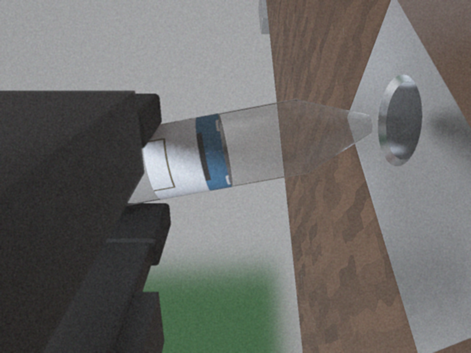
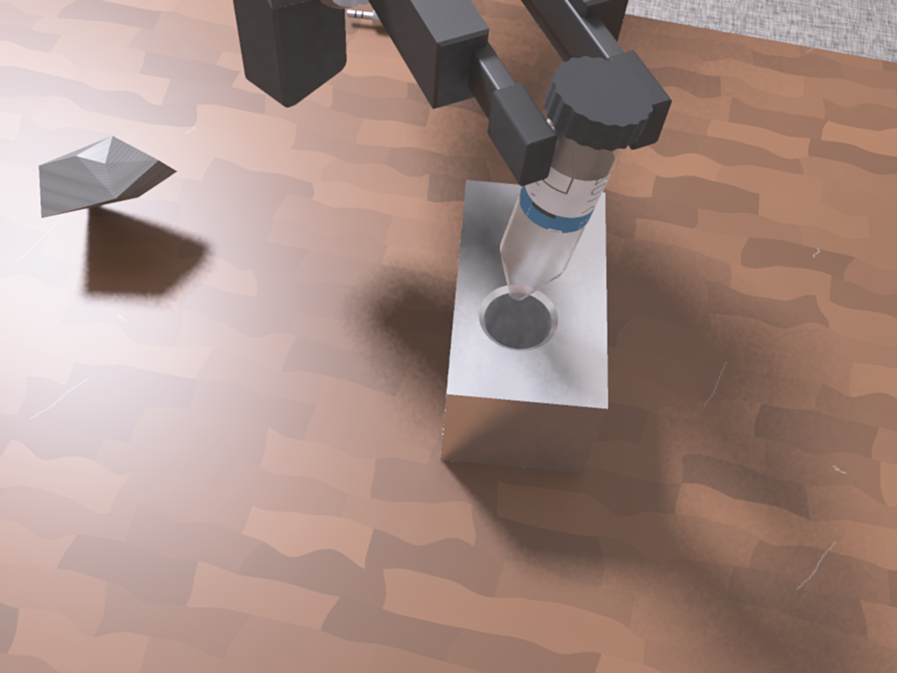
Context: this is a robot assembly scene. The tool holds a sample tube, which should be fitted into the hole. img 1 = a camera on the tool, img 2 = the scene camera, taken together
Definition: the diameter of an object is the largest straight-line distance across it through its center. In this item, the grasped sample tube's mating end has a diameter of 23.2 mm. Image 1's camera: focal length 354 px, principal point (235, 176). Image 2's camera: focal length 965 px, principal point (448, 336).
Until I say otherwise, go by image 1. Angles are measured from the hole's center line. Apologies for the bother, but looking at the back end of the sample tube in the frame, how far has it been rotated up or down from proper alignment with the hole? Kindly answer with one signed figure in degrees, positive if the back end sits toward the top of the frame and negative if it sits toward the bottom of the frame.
-9.9°

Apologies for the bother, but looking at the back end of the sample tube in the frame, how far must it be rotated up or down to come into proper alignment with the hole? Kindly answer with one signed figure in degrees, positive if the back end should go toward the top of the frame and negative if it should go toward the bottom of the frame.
+9.9°

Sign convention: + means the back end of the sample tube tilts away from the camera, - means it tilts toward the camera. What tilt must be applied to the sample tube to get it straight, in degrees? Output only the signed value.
-2.9

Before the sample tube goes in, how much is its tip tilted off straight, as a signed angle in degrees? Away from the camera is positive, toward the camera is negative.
-2.9°

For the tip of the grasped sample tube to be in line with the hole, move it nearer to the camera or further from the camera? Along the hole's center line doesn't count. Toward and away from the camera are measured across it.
further

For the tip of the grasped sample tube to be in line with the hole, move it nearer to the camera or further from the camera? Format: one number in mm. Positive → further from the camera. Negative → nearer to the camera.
3.1

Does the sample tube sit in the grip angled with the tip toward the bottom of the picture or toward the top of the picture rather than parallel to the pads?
up

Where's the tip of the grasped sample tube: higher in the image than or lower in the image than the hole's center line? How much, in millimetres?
0.8 mm lower

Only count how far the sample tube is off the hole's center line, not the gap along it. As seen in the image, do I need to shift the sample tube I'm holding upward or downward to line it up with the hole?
upward
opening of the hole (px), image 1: (397, 121)
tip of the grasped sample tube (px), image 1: (368, 124)
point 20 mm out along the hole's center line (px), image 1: (334, 121)
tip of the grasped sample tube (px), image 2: (517, 293)
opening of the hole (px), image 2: (518, 317)
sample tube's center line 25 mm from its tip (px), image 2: (537, 246)
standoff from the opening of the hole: 10.3 mm
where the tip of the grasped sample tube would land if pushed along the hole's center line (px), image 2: (514, 310)
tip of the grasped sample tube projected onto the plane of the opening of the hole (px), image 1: (402, 123)
